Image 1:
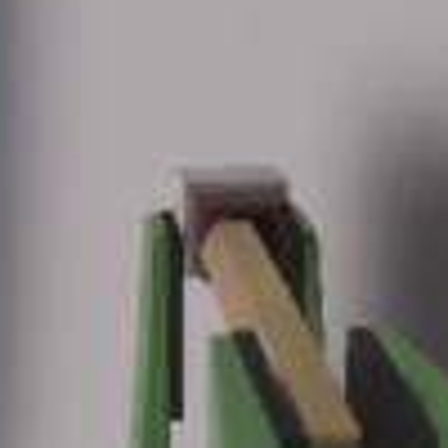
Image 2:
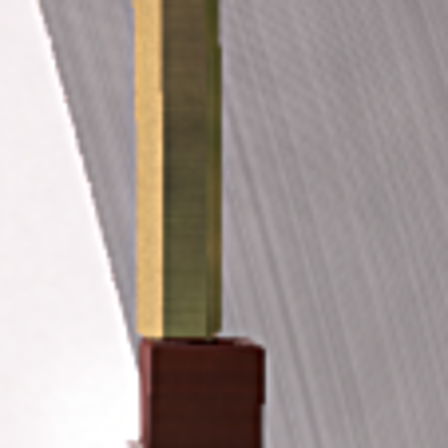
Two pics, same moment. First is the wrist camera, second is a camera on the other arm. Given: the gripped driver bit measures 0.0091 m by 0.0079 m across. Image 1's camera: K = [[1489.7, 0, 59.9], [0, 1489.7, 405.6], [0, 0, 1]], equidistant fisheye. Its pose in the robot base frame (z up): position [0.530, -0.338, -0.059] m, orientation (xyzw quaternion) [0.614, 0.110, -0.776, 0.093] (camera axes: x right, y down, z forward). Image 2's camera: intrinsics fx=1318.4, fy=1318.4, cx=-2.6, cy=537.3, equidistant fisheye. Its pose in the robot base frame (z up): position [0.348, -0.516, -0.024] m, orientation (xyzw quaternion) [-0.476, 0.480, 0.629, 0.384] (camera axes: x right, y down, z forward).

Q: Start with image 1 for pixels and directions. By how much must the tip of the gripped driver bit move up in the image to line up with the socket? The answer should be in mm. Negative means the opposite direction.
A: 0.7
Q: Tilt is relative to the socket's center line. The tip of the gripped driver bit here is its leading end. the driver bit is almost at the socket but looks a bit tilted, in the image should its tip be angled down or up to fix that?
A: its tip should be angled down.
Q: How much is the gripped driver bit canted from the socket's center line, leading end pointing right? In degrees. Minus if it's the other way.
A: 1
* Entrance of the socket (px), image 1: (249, 243)
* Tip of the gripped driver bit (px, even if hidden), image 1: (232, 249)
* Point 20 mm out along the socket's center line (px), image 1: (273, 272)
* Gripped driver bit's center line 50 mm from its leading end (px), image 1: (285, 367)
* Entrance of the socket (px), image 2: (201, 340)
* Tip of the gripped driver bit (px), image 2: (179, 336)
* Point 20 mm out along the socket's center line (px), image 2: (204, 156)
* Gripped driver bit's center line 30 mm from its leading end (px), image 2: (178, 57)
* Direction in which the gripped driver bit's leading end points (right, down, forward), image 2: [0.02, 0.95, 0.31]
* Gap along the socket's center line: 0.4 mm
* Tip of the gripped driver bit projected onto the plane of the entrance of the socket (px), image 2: (179, 340)
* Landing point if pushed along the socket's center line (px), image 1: (232, 248)
